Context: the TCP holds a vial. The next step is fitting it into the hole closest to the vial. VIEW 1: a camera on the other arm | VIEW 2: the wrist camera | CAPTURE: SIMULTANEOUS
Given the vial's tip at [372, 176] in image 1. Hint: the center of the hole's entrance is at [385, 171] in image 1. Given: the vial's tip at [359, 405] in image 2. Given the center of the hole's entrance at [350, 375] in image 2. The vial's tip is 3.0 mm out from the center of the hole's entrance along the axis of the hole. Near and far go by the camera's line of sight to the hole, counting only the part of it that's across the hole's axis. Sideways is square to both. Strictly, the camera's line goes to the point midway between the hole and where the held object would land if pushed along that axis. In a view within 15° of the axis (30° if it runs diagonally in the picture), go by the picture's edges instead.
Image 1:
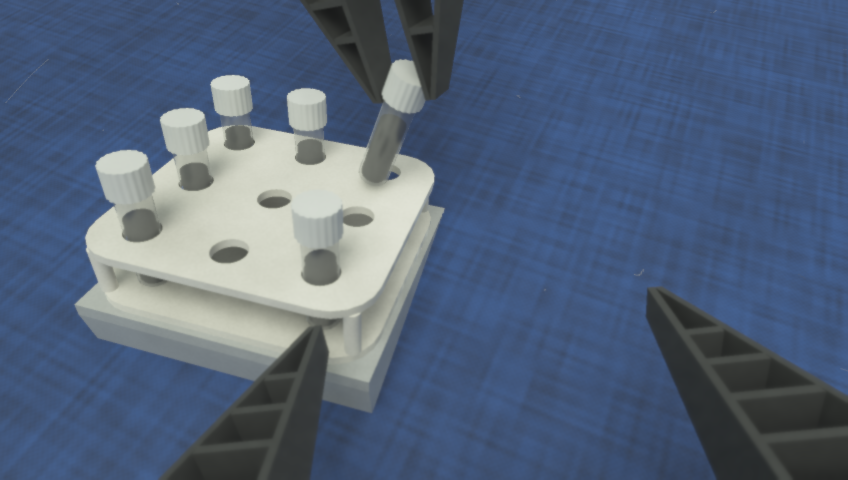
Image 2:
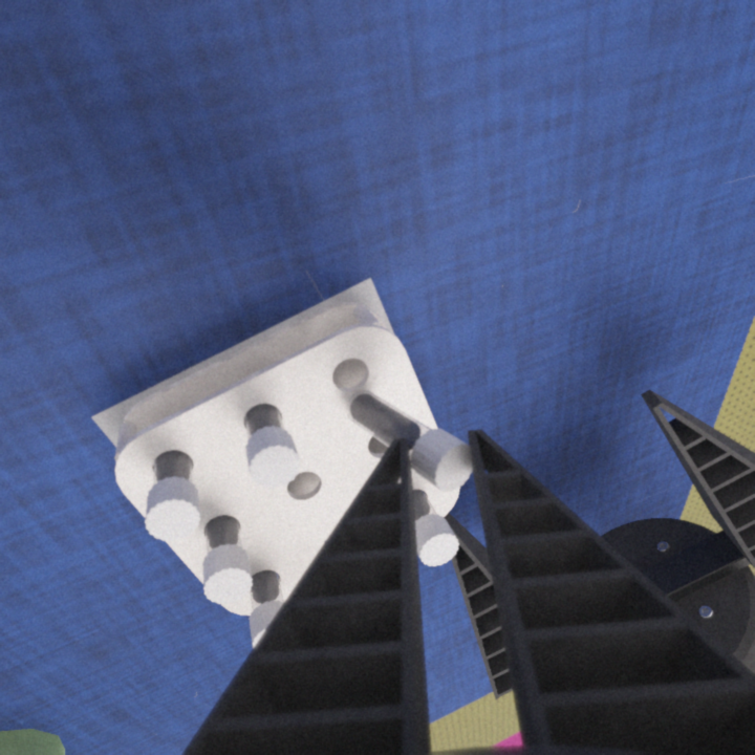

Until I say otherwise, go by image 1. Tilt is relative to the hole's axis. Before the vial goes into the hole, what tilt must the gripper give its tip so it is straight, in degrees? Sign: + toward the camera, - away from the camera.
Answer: +9°
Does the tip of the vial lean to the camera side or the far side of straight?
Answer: It leans to the far side, by 9°.
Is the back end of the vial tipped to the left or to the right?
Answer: right
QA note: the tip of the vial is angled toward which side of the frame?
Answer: Left
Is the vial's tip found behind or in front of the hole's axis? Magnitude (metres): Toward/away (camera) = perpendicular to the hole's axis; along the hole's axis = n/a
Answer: 0.008 m in front
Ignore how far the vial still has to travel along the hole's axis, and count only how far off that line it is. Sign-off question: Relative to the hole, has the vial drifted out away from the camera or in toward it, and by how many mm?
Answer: In toward the camera, 8 mm
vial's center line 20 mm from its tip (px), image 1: [389, 131]
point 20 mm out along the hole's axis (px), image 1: [386, 121]
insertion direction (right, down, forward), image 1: [-0.06, 0.78, 0.62]
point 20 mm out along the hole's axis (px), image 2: [370, 408]
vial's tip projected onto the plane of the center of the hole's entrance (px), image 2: [356, 400]
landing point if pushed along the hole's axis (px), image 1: [372, 183]
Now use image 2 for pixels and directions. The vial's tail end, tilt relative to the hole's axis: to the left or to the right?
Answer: right
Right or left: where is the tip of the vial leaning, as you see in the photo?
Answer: left
